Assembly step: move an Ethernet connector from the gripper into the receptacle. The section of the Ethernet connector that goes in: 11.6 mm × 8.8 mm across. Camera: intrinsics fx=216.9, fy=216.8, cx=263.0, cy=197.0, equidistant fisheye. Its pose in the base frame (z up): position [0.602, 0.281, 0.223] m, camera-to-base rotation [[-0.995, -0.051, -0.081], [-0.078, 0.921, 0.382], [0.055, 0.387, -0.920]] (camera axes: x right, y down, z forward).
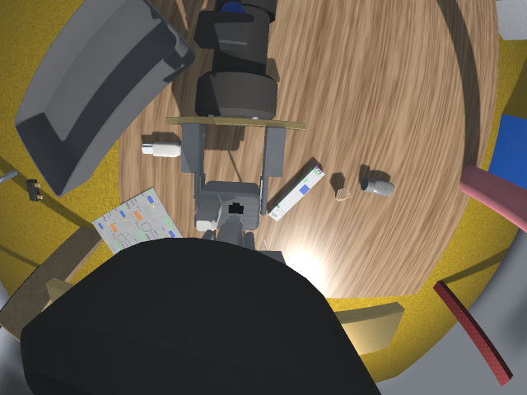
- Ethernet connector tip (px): [234, 221]
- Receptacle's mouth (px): [236, 209]
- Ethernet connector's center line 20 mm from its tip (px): [231, 233]
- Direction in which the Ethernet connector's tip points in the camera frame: [-0.03, -0.29, 0.96]
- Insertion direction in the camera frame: [-0.06, -0.32, 0.95]
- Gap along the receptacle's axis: 12.1 mm
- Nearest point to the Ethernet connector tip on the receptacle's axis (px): [235, 215]
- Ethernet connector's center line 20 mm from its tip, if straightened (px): [232, 233]
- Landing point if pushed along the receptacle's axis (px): [235, 215]
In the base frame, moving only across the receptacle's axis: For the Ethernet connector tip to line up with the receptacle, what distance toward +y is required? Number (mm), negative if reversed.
-5.4
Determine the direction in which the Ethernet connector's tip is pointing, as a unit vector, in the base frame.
[-0.03, 0.10, -0.99]
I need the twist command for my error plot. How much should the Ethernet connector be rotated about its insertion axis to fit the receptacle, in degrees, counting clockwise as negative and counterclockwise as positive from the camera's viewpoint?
-18°
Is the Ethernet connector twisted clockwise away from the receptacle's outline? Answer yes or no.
No
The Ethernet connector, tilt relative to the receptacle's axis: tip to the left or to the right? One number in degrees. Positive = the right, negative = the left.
2
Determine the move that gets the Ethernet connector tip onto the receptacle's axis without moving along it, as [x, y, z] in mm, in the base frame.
[-0.1, -5.4, -0.4]
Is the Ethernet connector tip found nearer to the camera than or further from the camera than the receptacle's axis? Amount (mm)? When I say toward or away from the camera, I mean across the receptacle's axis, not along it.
5.3 mm further
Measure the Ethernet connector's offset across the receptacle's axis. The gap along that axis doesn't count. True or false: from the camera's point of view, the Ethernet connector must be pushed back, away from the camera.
False
